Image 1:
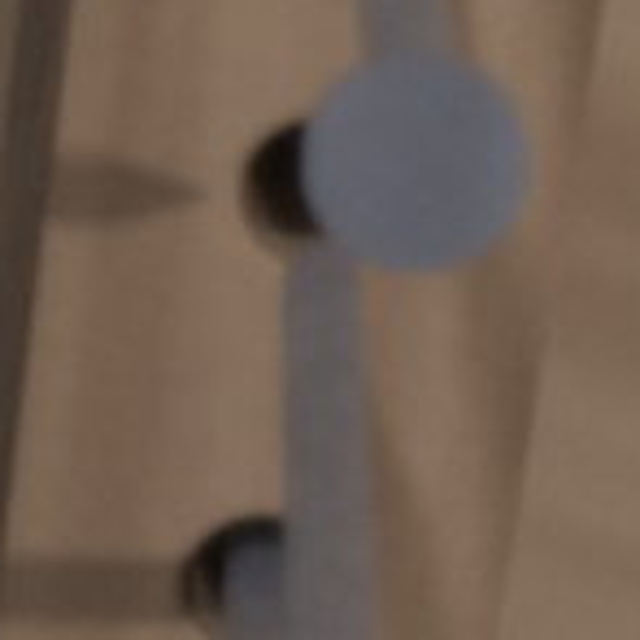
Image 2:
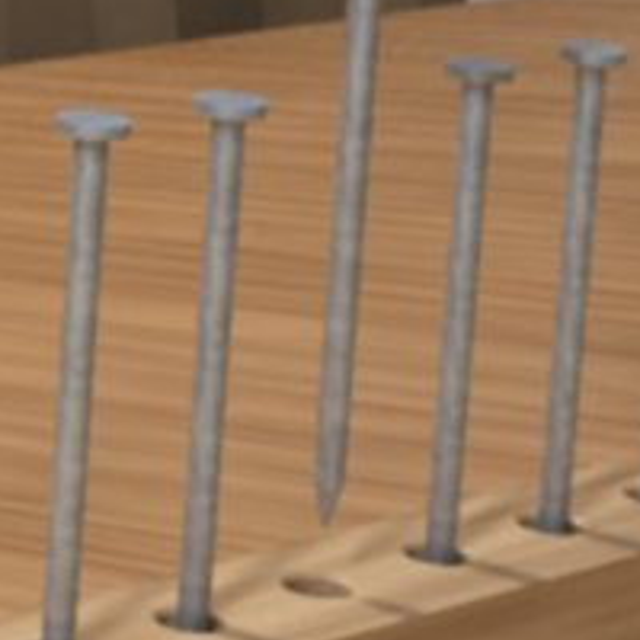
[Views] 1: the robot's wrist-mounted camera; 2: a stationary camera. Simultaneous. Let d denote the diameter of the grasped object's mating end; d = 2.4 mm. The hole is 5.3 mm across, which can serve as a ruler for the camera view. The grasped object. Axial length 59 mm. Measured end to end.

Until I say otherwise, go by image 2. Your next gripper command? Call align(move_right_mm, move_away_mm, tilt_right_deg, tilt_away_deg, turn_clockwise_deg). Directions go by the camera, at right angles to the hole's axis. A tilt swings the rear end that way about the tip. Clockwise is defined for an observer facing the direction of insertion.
align(0.0, 0.0, 0, 0, 0)
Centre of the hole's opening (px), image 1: (318, 199)
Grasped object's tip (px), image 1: (320, 246)
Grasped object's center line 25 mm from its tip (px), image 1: (329, 559)
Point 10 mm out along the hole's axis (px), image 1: (321, 304)
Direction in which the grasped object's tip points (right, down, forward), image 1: [-0.01, -0.34, 0.94]
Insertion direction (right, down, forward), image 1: [-0.01, -0.34, 0.94]
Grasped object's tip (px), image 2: (324, 527)
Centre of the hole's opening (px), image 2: (320, 585)
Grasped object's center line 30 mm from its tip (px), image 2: (354, 138)
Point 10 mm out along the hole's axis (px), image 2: (329, 457)
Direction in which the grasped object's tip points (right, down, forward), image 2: [-0.06, 0.99, 0.13]
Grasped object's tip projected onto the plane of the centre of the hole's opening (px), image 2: (320, 585)
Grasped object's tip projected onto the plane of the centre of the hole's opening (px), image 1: (318, 200)
